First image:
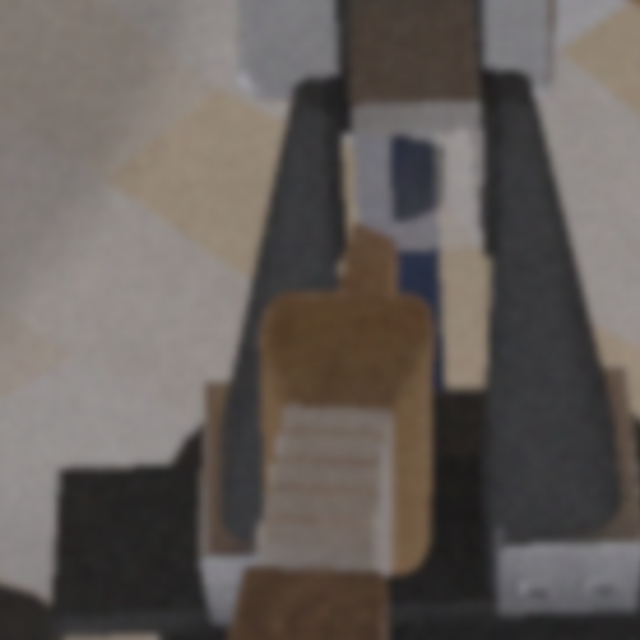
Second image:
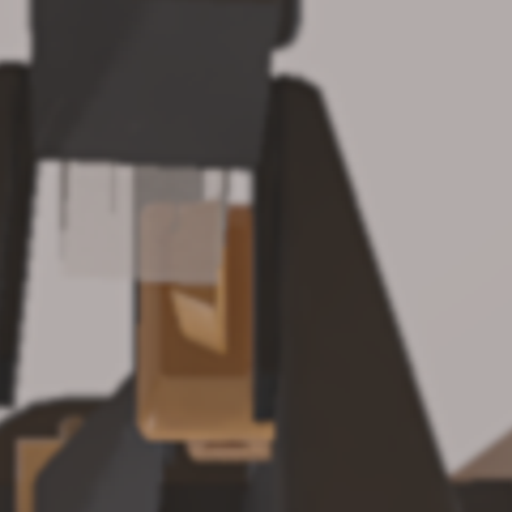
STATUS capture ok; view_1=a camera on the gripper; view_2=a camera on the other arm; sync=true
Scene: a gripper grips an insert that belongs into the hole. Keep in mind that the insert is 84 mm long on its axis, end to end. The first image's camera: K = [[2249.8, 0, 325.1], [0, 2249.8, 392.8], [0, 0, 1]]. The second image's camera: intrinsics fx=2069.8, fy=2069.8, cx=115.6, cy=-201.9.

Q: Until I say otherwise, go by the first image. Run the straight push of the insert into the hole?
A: Not yet. Swing the insert's tail end 5° right and 13° away from the camera, pivoting on its tip. Move the insert 4.1 mm right. Then push it straight in.
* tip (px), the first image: (374, 268)
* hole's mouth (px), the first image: (417, 178)
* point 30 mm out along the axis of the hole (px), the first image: (430, 409)
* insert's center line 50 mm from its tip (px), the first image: (318, 611)
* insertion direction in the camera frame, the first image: [0.00, -0.69, 0.73]
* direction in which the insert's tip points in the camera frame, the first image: [0.09, -0.50, 0.86]
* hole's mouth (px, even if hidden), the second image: (145, 176)
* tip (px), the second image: (193, 252)
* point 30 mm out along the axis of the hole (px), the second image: (137, 342)
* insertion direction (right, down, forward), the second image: [0.01, -0.62, -0.79]
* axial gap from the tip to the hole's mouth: 12.4 mm
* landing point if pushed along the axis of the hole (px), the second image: (200, 178)
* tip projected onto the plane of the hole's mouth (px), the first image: (371, 179)
